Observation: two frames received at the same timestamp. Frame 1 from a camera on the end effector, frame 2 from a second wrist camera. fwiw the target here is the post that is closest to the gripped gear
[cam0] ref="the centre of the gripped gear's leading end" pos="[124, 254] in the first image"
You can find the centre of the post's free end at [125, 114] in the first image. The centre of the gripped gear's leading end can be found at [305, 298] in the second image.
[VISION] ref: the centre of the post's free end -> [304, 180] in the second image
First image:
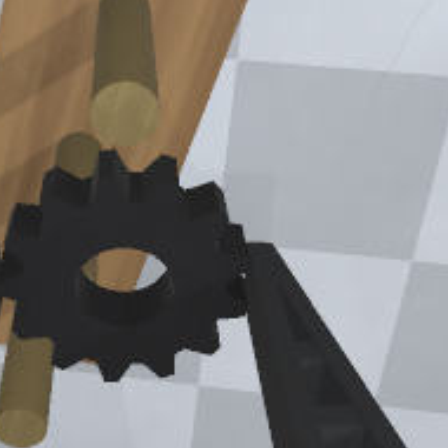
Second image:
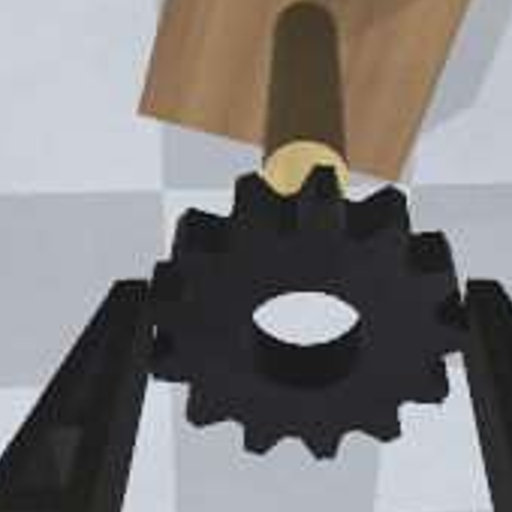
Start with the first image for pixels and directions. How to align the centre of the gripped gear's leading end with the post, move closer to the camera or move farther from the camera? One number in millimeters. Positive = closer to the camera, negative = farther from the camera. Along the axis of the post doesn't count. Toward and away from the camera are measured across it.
+4.8
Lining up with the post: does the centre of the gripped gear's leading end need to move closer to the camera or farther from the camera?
Closer
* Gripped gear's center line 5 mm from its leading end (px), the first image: [124, 277]
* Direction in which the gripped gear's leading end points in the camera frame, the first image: [0.00, -0.49, 0.87]
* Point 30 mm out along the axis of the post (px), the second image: [304, 309]
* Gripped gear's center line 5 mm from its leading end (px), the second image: [305, 327]
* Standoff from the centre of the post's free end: 34.4 mm
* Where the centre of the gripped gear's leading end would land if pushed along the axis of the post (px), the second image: [306, 150]
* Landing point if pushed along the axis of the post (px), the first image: [123, 139]
